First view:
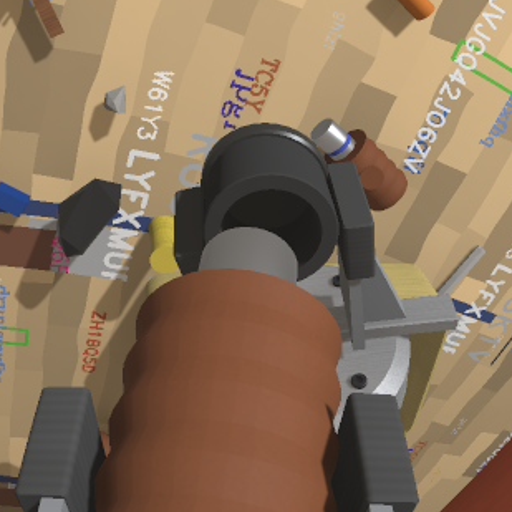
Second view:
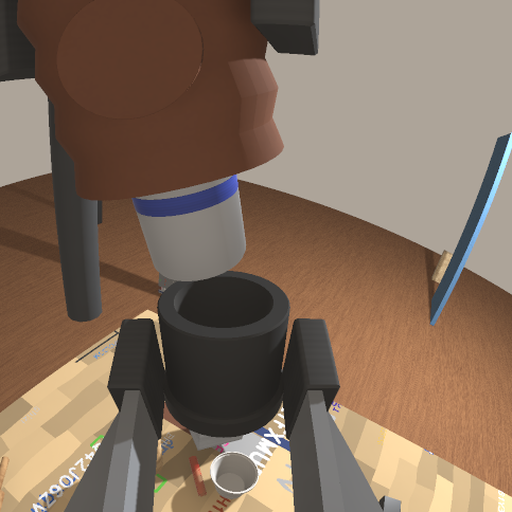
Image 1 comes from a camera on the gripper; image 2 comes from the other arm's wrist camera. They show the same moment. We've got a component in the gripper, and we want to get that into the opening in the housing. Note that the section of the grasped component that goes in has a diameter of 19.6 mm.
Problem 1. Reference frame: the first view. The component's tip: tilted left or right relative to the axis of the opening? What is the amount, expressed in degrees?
right, 7.5 degrees
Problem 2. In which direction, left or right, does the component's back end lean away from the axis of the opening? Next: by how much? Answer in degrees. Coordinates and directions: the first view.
left, 7.5 degrees
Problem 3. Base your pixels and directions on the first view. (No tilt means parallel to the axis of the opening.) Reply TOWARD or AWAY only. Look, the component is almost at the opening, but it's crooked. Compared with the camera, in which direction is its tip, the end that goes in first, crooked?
TOWARD
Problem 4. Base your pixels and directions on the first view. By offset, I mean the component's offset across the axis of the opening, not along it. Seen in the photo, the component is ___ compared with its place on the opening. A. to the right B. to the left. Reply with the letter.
B
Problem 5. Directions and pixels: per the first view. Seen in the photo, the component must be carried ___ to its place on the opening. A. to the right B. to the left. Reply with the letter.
A
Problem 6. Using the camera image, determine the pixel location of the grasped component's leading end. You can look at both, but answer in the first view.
(249, 261)
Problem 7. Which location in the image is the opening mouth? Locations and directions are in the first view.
(271, 233)
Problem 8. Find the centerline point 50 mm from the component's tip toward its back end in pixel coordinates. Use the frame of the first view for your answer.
(217, 484)
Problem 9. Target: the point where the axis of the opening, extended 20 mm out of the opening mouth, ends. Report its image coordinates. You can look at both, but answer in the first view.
(276, 285)
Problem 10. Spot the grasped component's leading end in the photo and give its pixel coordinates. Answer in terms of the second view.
(199, 254)
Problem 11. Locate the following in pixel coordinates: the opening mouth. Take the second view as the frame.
(223, 299)
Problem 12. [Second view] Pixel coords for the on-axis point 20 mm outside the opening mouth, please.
(223, 213)
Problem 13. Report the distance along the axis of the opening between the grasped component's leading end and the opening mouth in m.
0.0107 m
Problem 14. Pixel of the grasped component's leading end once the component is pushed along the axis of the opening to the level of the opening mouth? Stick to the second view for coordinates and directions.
(201, 298)
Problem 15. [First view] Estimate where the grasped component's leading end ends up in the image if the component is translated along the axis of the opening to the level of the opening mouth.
(248, 235)
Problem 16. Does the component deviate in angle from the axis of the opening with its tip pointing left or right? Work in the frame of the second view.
right
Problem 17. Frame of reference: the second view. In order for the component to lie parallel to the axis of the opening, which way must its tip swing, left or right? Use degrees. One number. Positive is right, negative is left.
-8.8
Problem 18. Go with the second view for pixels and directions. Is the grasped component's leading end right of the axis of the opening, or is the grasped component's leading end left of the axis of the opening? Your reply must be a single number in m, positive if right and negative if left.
-0.0049
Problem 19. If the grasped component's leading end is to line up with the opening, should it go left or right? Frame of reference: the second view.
right
